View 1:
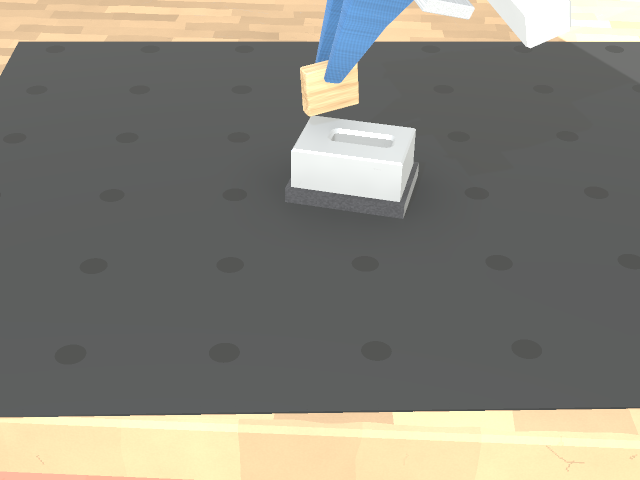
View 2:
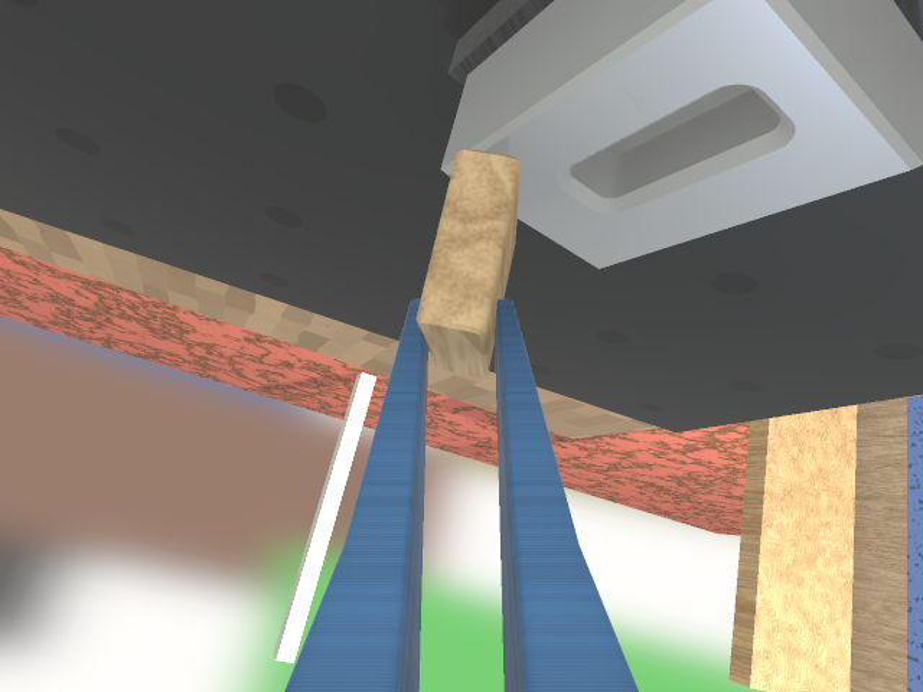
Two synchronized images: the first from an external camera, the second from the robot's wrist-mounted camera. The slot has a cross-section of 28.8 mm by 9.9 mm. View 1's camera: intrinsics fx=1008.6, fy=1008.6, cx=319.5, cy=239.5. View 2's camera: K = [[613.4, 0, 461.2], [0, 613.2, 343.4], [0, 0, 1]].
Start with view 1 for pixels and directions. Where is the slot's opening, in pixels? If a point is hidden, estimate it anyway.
(361, 137)

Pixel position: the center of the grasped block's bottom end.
(331, 107)

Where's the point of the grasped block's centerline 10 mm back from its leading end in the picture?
(330, 88)

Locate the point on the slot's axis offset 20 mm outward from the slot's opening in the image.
(363, 99)

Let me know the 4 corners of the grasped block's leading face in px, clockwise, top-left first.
(303, 110), (352, 97), (358, 103), (309, 116)

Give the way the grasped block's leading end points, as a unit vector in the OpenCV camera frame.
[0.06, 0.80, 0.59]

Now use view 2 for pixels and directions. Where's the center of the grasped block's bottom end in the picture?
(490, 202)

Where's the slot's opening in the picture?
(661, 160)

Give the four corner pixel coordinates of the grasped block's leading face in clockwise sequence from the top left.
(460, 147), (518, 157), (512, 243), (469, 235)

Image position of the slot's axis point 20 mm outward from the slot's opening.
(641, 292)

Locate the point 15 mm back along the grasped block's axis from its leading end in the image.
(468, 298)

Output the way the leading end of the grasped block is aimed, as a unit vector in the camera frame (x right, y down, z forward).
[0.21, -0.95, 0.23]

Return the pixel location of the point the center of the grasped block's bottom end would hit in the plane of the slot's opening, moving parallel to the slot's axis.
(500, 160)

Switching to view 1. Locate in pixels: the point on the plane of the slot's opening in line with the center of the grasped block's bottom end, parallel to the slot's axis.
(330, 120)

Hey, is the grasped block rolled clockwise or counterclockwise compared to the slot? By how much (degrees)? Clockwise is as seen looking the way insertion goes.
38° counterclockwise

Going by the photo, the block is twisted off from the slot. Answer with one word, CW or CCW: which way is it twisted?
CCW

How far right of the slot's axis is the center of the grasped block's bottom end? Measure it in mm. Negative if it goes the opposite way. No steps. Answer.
-15

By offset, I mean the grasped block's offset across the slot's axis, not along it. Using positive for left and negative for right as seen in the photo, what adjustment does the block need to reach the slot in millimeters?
-15 mm

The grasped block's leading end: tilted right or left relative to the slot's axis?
Right

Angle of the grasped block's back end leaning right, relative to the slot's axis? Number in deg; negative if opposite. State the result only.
-4

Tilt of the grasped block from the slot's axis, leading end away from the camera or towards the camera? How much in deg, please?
3° away

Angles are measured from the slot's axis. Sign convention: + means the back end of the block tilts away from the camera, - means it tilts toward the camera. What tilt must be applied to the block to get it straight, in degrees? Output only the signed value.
+3

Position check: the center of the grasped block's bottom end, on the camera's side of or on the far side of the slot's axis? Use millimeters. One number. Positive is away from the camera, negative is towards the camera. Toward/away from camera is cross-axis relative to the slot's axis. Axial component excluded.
17
